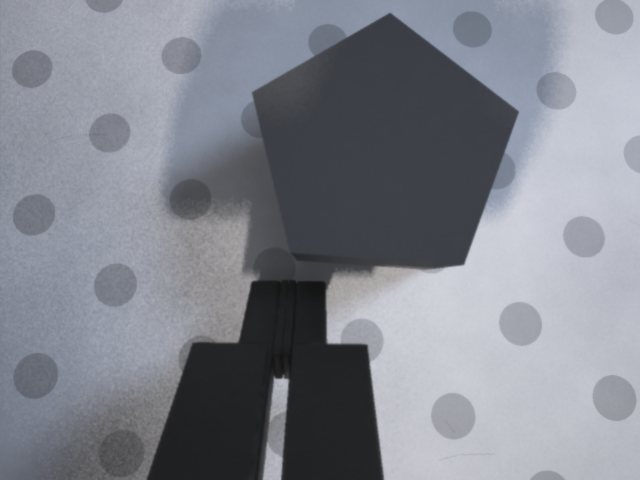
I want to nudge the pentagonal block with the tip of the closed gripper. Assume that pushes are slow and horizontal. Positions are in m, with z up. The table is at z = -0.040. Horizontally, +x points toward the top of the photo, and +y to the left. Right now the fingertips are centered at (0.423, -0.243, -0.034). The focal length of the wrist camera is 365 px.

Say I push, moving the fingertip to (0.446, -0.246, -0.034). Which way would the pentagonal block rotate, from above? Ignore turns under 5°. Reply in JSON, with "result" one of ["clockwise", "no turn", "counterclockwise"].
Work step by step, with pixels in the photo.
The push goes from (289, 291) to (296, 228).
In the photo, it goes mostly up.
The center of mass is at (373, 163). Projected to the push's height, it's at (368, 174).
The push's line passes left of the center of mass.
Pushing up, left of the center of mass, turns it clockwise.
Answer: {"result": "clockwise"}

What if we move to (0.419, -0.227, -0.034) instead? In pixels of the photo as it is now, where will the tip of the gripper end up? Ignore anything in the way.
(245, 302)
